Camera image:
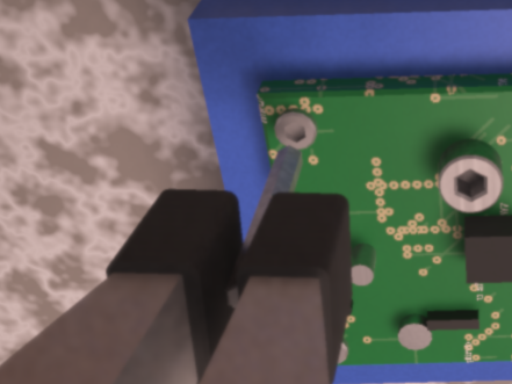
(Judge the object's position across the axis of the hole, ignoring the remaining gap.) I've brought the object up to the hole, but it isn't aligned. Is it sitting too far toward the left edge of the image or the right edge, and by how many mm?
The left edge, 28 mm
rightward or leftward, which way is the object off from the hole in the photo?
leftward
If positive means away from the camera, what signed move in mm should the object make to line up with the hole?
+1 mm
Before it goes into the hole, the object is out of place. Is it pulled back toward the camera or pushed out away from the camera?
Pulled back
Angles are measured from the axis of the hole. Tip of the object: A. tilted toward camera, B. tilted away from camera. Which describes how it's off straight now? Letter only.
B
